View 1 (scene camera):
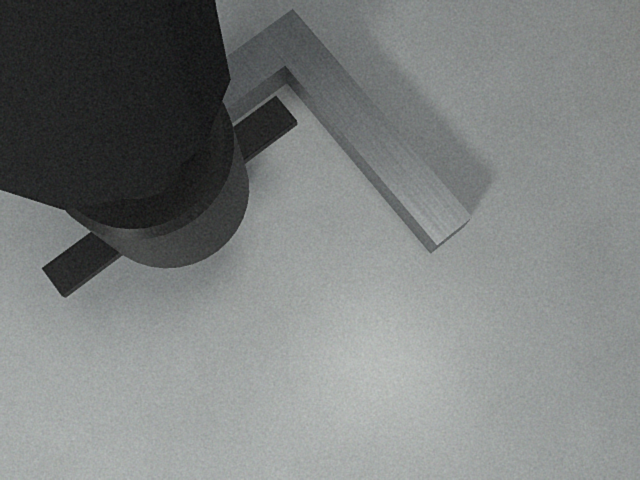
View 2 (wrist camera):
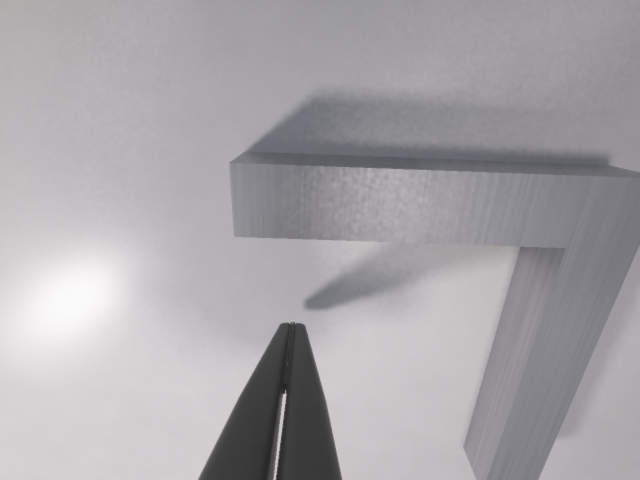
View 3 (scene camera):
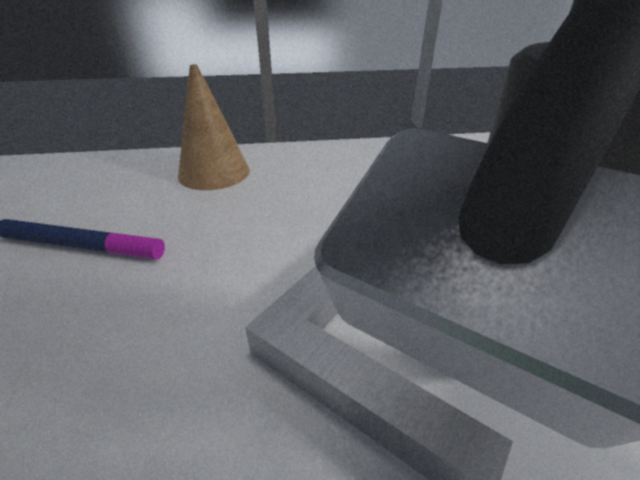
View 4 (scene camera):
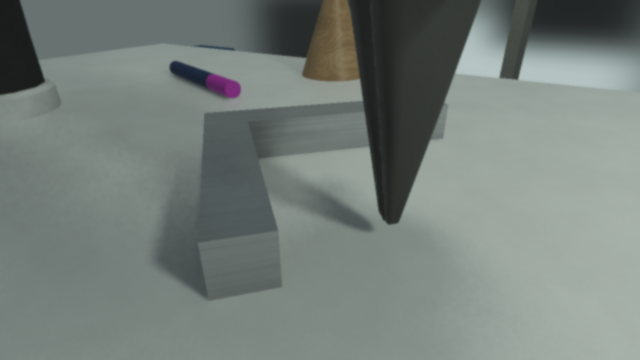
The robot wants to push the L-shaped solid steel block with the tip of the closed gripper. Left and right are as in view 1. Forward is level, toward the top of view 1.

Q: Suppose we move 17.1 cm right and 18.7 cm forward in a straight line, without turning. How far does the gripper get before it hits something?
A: About 8.5 cm
